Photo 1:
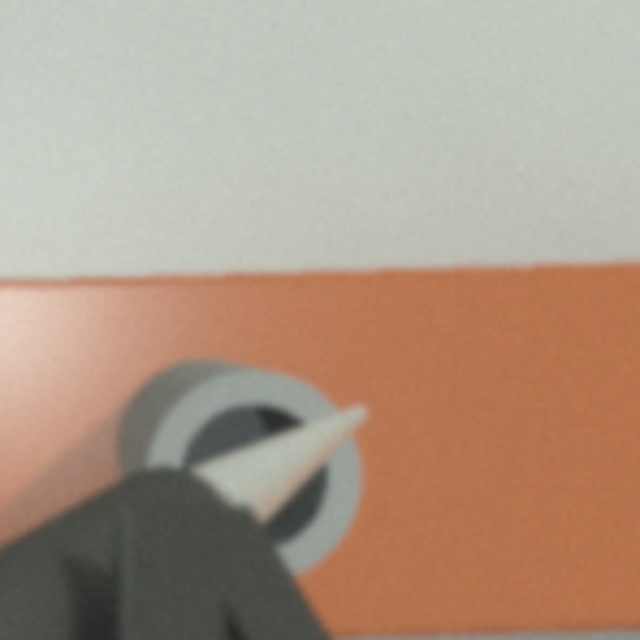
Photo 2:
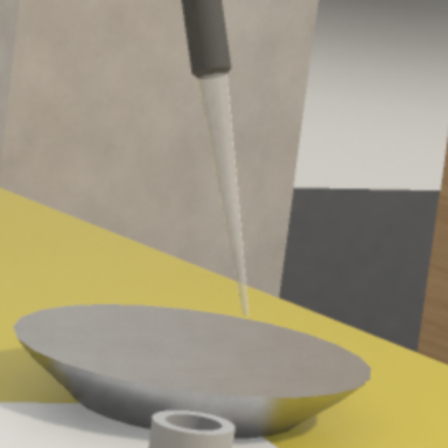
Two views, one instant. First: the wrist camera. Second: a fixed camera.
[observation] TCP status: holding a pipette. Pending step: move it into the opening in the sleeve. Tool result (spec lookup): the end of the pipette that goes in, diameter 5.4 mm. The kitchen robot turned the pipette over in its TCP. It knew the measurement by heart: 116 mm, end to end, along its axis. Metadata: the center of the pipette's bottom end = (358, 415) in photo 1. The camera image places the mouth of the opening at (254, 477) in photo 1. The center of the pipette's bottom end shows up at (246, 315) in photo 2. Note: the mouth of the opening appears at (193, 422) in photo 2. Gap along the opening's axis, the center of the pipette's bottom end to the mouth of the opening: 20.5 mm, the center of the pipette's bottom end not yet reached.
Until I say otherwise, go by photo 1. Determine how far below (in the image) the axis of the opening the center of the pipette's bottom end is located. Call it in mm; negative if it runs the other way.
-5.1
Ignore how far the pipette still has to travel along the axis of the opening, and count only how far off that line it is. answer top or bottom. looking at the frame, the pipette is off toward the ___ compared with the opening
top
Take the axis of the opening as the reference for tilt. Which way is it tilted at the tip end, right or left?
right
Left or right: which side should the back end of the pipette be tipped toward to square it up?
Right
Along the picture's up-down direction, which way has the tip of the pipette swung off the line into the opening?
Upward
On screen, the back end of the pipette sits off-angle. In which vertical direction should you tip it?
Up
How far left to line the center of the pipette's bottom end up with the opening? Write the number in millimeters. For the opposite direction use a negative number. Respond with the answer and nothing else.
4.5
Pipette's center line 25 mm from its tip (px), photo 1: (259, 479)
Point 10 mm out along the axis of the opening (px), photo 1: (268, 486)
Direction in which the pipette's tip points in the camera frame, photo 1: [0.33, -0.20, 0.92]
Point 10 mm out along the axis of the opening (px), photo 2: (200, 367)
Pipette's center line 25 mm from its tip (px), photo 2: (226, 173)
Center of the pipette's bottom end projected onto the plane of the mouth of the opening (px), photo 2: (231, 428)
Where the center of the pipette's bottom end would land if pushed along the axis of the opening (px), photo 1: (320, 404)
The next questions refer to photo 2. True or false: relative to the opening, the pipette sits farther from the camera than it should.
False
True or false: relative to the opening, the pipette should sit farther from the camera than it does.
True
